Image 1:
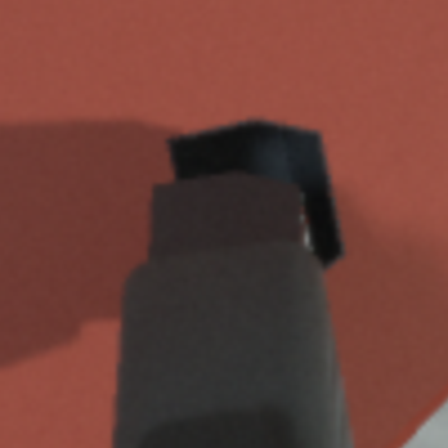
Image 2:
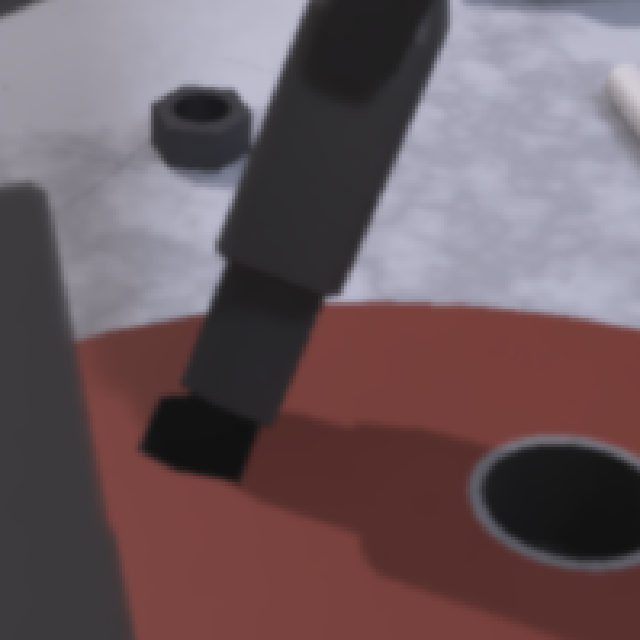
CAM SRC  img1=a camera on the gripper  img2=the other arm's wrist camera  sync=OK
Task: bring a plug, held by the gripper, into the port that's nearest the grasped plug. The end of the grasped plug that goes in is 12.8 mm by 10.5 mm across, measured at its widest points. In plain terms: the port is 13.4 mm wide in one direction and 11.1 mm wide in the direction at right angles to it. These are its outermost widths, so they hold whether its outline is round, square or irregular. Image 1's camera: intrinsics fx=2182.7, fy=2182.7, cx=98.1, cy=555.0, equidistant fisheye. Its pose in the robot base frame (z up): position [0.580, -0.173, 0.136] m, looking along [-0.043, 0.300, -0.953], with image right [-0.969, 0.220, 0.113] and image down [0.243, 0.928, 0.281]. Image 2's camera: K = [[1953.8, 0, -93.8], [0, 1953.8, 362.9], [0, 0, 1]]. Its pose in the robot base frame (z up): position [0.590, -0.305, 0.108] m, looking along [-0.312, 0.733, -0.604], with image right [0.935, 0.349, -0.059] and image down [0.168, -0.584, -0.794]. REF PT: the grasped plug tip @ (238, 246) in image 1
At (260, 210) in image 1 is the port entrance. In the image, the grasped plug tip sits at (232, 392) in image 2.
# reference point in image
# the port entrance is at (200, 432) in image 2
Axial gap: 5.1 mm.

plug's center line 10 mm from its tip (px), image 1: (239, 321)
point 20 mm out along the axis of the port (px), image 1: (315, 249)
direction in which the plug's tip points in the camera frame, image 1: [0.05, -0.63, 0.77]
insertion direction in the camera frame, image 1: [-0.11, -0.28, 0.95]
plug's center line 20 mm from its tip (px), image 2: (300, 219)
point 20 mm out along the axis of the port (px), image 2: (207, 279)
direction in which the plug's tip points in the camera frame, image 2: [-0.28, 0.89, 0.37]
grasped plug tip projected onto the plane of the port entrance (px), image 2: (230, 429)
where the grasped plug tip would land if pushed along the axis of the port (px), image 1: (226, 237)
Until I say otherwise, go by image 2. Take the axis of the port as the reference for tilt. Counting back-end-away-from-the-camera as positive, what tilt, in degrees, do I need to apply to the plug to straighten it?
-18.0 degrees
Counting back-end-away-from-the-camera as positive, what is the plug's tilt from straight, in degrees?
18.0 degrees
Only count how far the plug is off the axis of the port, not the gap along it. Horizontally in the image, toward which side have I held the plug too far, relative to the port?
The right.
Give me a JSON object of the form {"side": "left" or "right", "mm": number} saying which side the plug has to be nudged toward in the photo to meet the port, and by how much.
{"side": "left", "mm": 3.1}
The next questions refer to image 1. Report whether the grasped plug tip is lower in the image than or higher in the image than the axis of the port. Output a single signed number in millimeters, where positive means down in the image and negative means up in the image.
2.0
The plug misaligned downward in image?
Yes
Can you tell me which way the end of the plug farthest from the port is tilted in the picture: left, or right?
Left
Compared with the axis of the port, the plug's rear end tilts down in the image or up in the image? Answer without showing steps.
down
